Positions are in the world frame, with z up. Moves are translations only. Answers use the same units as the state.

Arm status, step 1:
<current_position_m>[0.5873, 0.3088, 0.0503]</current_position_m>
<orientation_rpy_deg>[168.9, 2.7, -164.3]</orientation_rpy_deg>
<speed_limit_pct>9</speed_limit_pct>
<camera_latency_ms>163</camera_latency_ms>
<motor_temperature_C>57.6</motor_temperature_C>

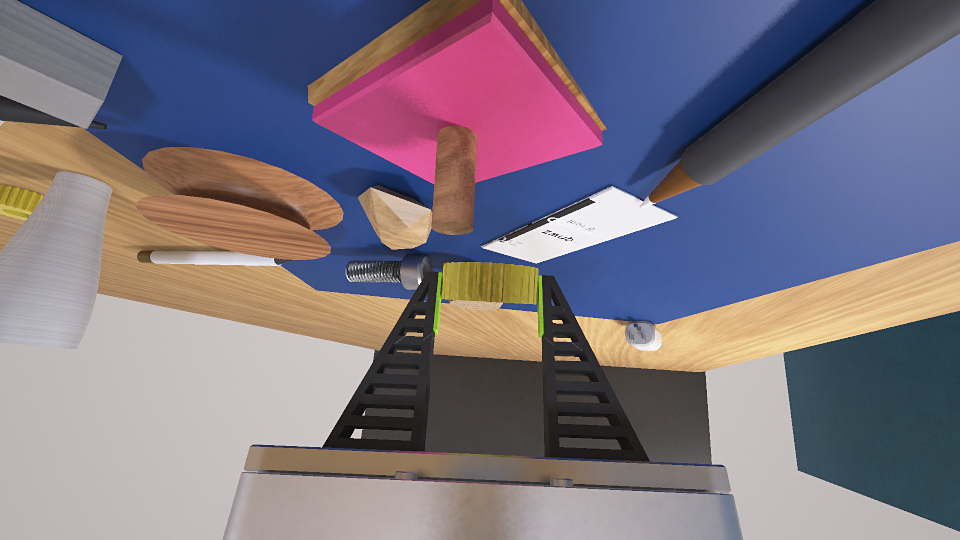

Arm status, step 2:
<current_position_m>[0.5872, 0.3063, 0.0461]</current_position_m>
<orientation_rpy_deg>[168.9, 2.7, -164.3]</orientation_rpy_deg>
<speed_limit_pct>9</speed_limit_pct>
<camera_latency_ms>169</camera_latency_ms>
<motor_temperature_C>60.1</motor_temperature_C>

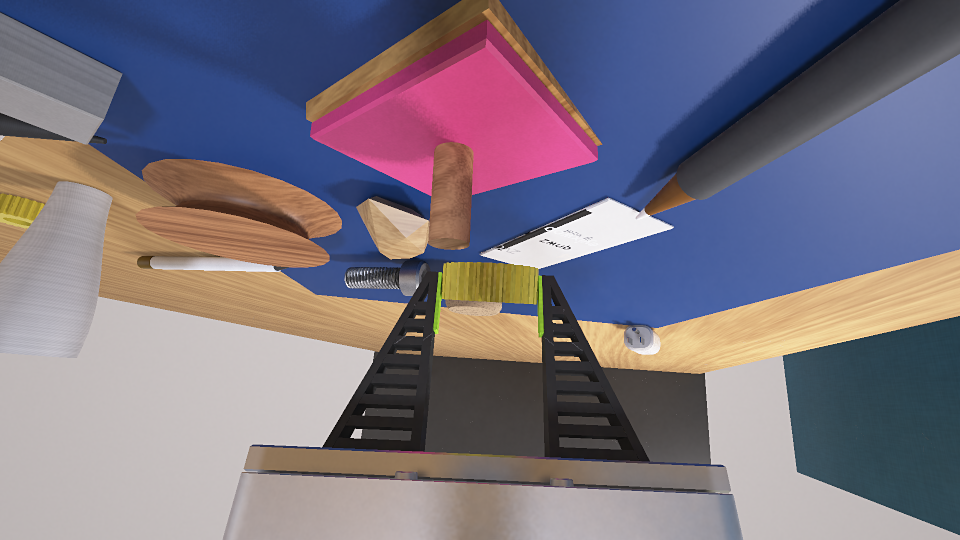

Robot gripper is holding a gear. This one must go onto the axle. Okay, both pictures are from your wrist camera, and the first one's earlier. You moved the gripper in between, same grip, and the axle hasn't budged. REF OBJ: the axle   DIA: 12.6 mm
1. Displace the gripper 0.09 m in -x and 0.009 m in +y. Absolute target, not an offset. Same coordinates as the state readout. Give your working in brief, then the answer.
Now at [0.5872, 0.3063, 0.0461]
Move by [-0.0900, 0.0090, 0.0000]
x: 0.5872 - 0.0900 = 0.4972
y: 0.3063 + 0.0090 = 0.3153
z: 0.0461 + 0.0000 = 0.0461
So: [0.4972, 0.3153, 0.0461]

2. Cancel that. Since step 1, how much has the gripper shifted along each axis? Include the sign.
[-0.0001, -0.0025, -0.0042]
